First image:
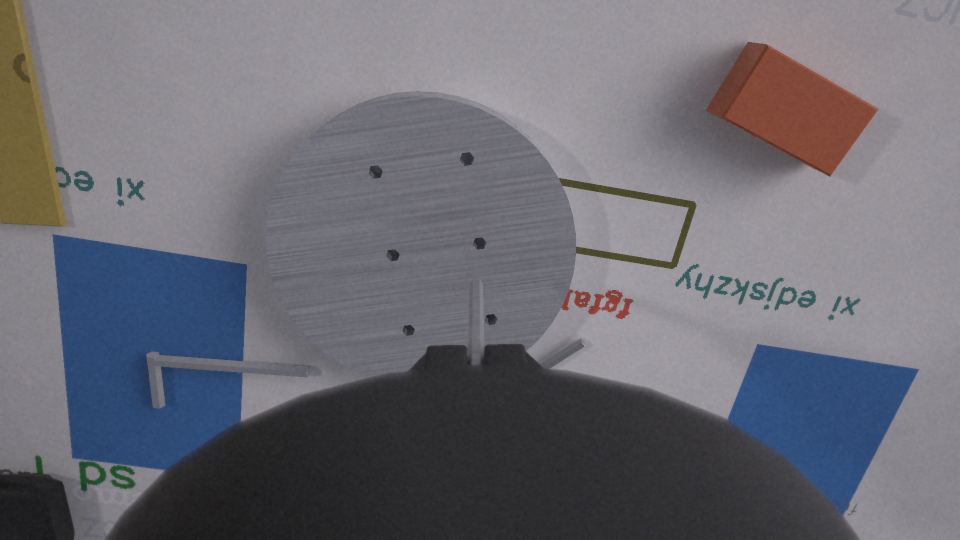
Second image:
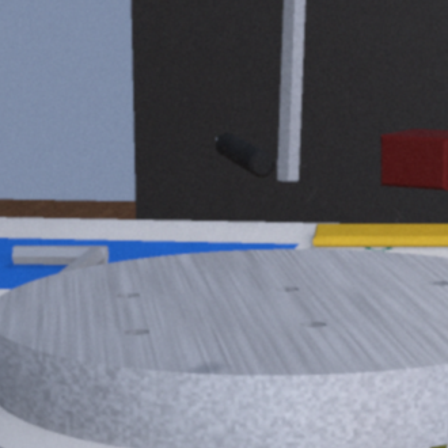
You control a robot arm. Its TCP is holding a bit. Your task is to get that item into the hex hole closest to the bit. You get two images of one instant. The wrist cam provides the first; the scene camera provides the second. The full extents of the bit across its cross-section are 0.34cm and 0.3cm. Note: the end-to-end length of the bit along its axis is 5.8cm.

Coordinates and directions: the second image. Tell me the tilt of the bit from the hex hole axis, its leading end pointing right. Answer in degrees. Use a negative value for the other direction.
-3
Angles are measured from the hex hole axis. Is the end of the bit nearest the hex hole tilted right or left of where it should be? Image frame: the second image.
left
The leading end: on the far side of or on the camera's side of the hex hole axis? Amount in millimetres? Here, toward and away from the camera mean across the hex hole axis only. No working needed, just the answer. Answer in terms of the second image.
1.1 mm to the far side
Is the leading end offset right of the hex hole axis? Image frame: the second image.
no
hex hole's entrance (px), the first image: [479, 243]
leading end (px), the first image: [476, 283]
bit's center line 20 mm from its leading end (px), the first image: [476, 313]
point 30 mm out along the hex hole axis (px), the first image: [481, 285]
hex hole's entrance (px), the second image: [313, 324]
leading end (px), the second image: [287, 180]
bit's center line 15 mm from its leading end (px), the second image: [291, 74]
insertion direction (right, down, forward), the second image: [0.00, 0.99, 0.14]
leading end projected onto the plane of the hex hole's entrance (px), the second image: [288, 322]
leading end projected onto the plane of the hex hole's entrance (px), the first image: [475, 254]
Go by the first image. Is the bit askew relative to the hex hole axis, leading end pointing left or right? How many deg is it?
0°
